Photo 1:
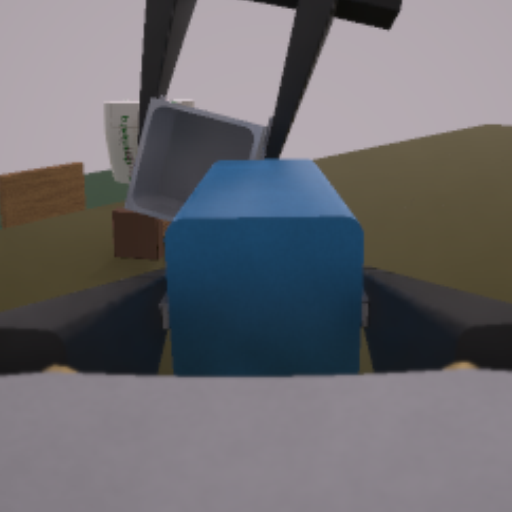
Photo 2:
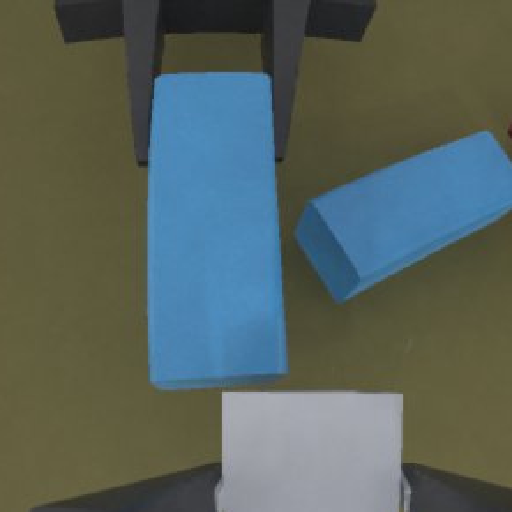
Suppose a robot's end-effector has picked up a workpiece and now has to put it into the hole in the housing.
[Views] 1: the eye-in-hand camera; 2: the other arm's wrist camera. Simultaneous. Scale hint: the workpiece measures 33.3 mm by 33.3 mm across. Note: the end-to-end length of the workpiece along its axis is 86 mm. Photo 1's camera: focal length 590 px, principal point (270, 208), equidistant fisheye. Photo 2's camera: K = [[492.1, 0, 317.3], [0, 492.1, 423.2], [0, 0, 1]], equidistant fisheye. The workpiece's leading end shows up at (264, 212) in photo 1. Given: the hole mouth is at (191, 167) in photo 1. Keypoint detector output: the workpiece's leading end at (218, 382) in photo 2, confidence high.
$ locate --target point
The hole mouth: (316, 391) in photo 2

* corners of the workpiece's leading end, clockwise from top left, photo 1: (210, 160), (317, 159), (317, 262), (213, 263)
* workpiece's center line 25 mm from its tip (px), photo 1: (264, 230)
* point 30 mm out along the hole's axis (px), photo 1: (170, 173)
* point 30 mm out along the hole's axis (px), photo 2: (317, 270)
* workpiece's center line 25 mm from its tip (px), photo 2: (213, 290)
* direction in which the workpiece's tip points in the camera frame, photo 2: [0.07, 1.00, 0.02]
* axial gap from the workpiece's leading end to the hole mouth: 2.3 mm
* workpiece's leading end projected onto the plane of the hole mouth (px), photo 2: (218, 391)
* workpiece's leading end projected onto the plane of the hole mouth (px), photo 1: (265, 211)
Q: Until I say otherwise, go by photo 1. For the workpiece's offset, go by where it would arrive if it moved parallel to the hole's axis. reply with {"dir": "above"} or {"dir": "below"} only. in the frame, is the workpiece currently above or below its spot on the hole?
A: {"dir": "below"}
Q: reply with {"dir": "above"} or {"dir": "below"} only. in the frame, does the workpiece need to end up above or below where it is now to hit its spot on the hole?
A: {"dir": "above"}
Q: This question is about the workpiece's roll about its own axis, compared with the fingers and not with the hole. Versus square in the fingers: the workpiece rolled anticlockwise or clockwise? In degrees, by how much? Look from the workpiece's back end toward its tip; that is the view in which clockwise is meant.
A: 0.0°
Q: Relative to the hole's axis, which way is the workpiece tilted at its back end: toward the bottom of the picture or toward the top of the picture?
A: down
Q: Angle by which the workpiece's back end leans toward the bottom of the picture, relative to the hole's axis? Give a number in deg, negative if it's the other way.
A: 4.0
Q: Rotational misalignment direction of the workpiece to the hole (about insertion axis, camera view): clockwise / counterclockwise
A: counterclockwise
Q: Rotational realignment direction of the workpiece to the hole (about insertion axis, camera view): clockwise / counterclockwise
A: clockwise
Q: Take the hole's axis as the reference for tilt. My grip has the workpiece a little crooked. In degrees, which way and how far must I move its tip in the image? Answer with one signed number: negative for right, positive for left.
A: -3.9°
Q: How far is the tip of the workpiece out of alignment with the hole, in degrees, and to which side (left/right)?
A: 3.9 degrees, left
